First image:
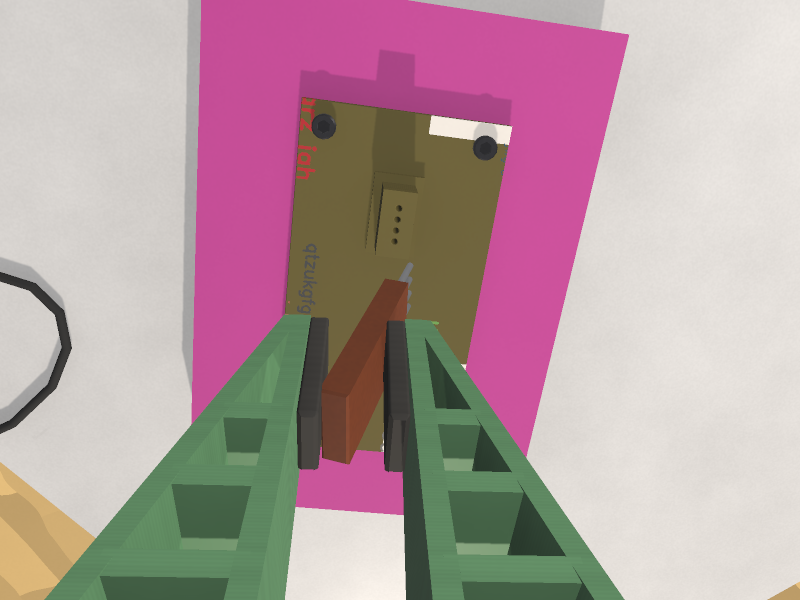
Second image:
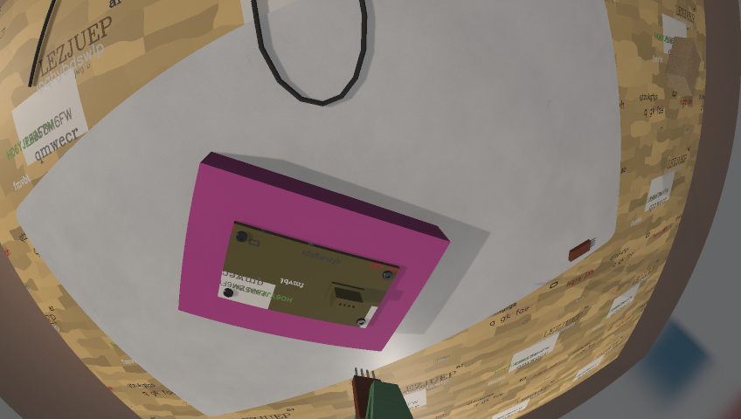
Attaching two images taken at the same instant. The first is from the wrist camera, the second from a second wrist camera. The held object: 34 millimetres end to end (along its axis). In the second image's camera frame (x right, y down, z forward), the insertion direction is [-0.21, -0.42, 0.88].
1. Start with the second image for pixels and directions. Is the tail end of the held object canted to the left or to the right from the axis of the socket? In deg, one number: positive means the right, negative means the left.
-2.3
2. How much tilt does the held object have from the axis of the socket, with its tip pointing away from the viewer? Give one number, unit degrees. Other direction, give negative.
21.2
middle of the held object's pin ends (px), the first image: [409, 285]
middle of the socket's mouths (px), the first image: [396, 225]
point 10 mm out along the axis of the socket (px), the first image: [398, 237]
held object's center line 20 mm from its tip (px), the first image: [371, 358]
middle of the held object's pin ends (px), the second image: [364, 369]
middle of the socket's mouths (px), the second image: [347, 305]
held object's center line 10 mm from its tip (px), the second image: [366, 383]
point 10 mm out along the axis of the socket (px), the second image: [350, 318]
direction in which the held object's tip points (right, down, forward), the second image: [-0.11, -0.08, 0.99]
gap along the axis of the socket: 4.2 cm
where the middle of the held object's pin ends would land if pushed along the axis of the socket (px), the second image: [348, 305]
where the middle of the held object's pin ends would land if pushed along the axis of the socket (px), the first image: [396, 221]
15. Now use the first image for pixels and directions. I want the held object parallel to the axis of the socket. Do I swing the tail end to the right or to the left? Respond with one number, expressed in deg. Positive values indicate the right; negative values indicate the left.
18.4
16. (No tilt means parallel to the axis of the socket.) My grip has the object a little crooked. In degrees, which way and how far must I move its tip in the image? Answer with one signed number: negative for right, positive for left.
18.4°
